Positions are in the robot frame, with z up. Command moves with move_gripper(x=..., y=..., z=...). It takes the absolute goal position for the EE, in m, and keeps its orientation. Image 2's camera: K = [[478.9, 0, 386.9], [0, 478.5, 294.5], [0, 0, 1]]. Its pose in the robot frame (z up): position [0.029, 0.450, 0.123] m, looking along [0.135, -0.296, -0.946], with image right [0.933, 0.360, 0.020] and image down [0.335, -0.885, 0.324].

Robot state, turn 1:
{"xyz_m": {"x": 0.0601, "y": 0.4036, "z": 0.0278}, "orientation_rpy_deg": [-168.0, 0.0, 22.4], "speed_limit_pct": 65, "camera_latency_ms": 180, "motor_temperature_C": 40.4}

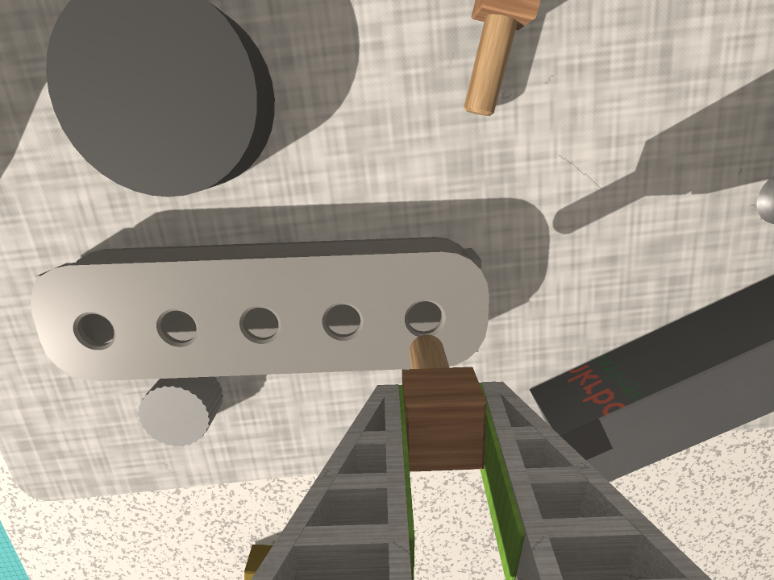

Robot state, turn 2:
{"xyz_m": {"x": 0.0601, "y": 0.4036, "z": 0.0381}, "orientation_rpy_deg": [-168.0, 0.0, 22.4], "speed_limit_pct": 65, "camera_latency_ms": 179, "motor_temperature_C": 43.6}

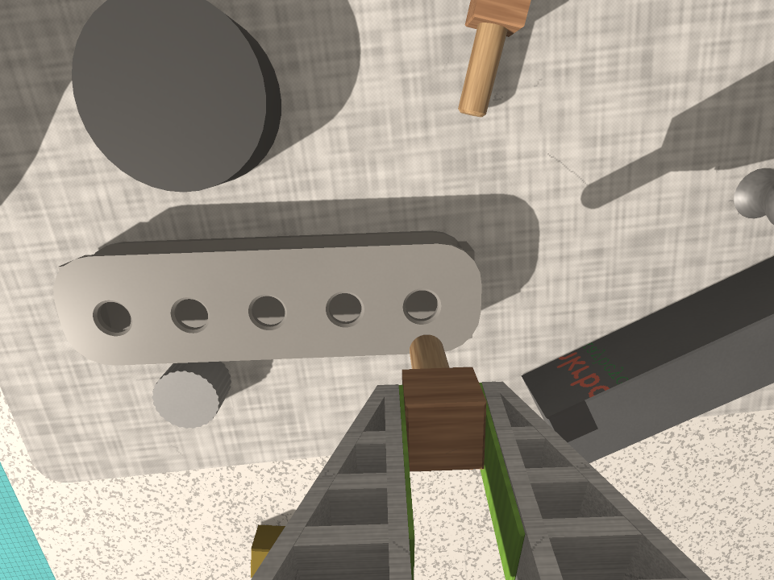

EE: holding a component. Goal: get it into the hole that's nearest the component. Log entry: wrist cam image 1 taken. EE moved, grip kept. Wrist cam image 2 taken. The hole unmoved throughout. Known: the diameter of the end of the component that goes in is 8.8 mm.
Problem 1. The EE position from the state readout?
{"x": 0.0601, "y": 0.4036, "z": 0.0381}
